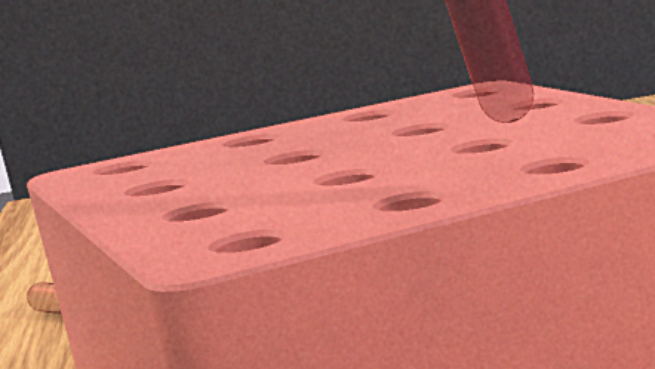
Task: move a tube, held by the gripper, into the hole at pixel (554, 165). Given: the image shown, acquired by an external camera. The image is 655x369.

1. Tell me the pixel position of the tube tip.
(514, 120)
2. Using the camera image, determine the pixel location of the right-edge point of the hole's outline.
(584, 161)
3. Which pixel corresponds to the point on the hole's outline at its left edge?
(525, 169)
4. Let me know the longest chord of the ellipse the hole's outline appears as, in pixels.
60
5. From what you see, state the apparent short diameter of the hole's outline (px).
13
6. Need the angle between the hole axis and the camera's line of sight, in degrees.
77
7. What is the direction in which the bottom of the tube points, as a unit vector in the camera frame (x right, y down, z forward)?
[0.30, 0.86, 0.41]
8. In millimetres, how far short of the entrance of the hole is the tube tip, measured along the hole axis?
12.2 mm
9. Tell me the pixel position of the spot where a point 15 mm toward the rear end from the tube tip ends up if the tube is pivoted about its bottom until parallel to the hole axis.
(503, 35)
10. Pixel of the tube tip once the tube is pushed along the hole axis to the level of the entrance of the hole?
(522, 187)
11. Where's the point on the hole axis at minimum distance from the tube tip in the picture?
(547, 102)
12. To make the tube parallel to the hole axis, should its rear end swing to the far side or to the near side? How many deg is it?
4° to the far side
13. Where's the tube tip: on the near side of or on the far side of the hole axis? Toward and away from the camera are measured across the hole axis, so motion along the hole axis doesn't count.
near side
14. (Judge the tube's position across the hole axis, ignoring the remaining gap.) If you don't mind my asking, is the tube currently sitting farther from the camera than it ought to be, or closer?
closer
